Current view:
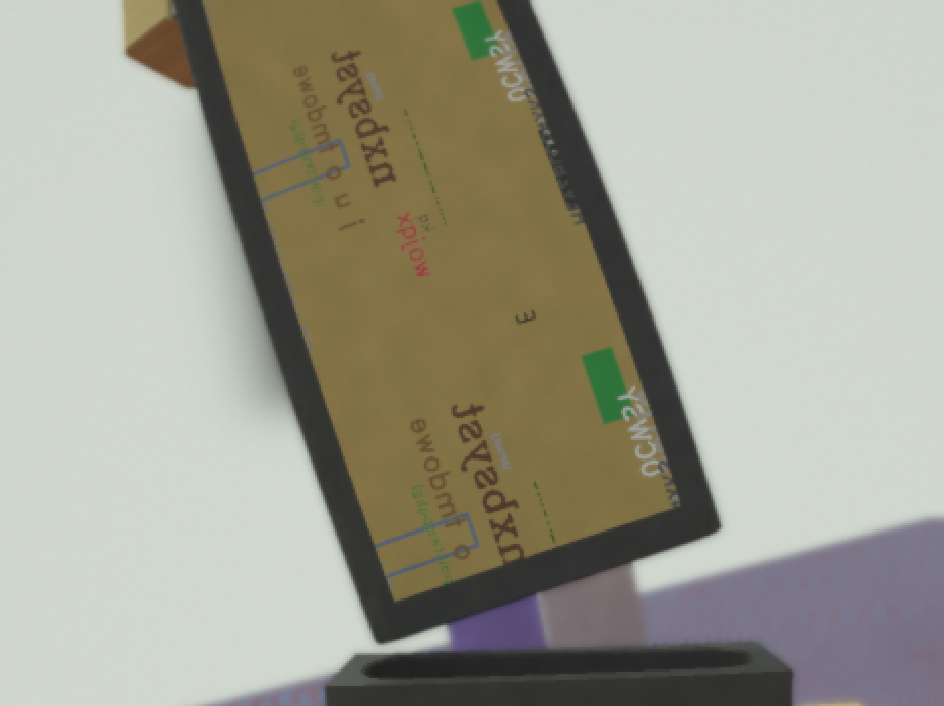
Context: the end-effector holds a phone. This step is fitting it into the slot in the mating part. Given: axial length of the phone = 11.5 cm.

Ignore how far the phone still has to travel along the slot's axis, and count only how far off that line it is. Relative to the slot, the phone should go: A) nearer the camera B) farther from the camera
A
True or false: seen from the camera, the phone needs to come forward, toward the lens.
True
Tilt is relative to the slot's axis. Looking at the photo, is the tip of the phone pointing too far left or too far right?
It's pointing too far right.
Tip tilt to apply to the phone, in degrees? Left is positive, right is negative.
+17°
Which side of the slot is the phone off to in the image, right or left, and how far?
Left, 0.9 mm
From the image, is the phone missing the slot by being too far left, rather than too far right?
Yes
